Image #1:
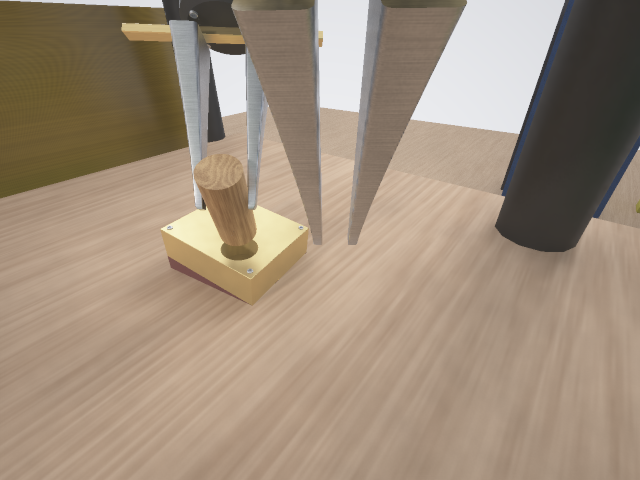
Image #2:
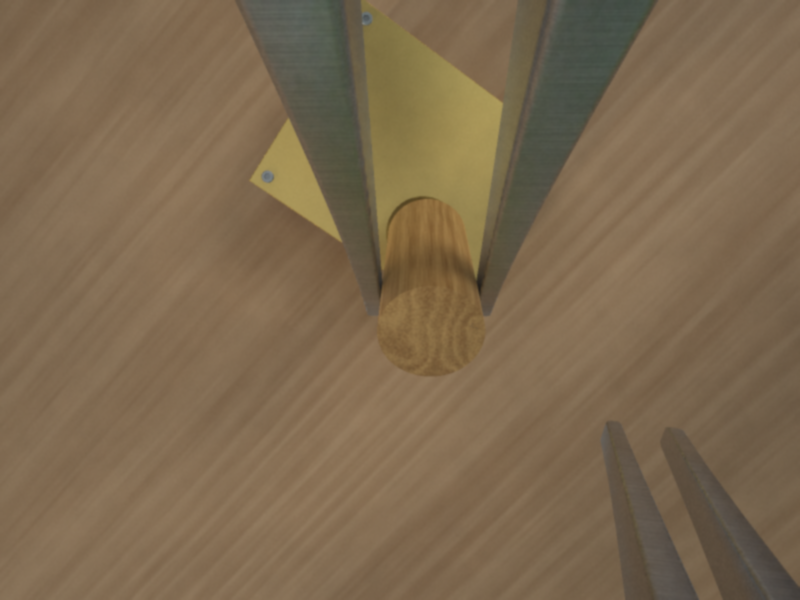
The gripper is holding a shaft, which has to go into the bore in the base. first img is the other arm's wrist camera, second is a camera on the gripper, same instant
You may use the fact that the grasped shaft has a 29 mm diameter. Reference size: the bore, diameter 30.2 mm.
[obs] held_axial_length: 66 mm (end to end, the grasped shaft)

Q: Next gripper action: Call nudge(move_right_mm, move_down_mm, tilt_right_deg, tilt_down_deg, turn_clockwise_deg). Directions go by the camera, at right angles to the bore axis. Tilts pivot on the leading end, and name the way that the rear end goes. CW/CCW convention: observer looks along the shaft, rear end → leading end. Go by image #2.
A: nudge(0.0, -0.3, 4, -21, 0)
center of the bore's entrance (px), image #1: [239, 248]
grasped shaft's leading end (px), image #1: [238, 230]
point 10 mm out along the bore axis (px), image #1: [238, 238]
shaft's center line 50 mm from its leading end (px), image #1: [224, 188]
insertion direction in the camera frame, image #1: [-0.11, 0.78, 0.62]
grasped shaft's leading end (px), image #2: [426, 236]
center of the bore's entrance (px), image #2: [422, 233]
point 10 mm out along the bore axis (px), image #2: [424, 234]
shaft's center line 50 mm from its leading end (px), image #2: [429, 303]
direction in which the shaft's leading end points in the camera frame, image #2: [0.02, -0.51, 0.86]
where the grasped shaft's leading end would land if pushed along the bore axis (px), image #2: [422, 234]
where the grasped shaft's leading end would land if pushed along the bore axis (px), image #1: [239, 248]
